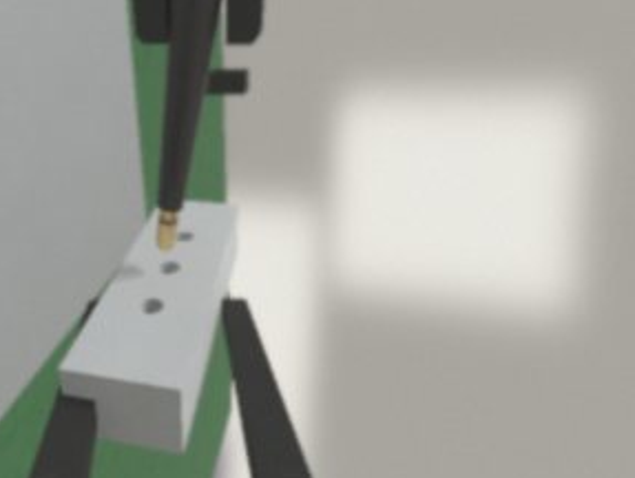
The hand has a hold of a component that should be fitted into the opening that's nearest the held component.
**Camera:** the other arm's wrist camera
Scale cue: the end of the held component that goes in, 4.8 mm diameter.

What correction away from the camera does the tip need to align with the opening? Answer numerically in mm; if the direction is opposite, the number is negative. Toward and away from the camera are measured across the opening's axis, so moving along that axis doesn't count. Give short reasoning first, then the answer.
Tip at (164, 247), opening at (168, 267)
Gap along the axis ≈ 6.6 mm
Pushed straight in, it lands at (165, 269)
Its miss has a component of 2.5 px towards the camera
Scale that way ≈ 2.25 px/mm
Offset = 2.5 / 2.25 = 1.1 mm
=> 1.1
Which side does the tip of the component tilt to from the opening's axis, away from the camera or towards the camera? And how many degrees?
away, 3°
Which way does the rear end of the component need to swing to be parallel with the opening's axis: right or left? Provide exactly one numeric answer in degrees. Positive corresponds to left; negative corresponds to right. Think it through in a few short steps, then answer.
Tip at (164, 247)
50 mm back along its center line: (191, 37)
If it were straight, that would be at (154, 33)
The difference has a component of 36.6 px right
At about 5.0 px/mm, that's 36.6 / 5.0 = 7.3 mm
Its rear end leans asin(7.3 / 50) = 8° that way, so its tip points left
=> 8
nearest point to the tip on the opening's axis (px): (167, 244)
